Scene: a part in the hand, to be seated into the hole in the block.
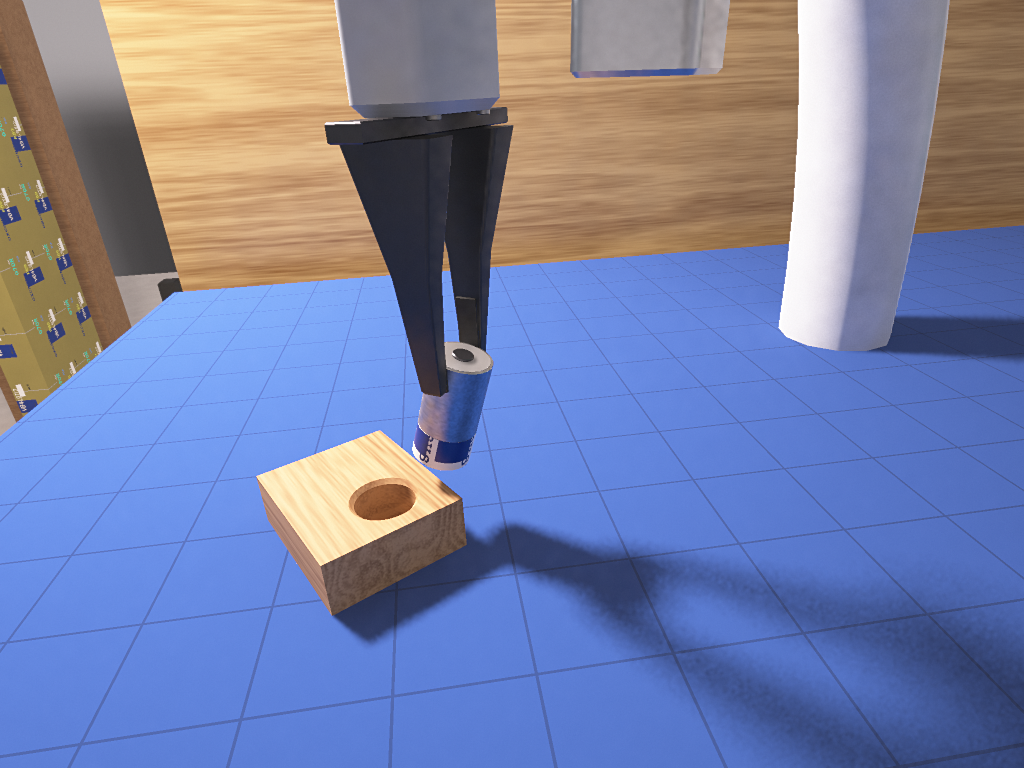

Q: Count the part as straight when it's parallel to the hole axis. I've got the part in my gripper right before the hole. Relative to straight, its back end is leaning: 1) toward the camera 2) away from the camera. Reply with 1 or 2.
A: 1
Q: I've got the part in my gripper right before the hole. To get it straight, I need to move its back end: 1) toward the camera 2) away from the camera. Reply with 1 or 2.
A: 2
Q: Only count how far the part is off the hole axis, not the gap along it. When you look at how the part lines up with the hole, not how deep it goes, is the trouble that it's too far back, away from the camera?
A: Yes
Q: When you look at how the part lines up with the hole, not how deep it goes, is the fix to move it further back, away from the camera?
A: No
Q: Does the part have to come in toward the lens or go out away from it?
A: in
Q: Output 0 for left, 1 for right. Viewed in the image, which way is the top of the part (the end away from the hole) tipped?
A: 1
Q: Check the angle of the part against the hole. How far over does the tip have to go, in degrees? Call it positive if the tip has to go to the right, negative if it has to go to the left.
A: +14°
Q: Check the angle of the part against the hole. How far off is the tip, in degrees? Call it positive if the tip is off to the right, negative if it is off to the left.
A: -14°
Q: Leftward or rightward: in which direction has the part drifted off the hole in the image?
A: Rightward
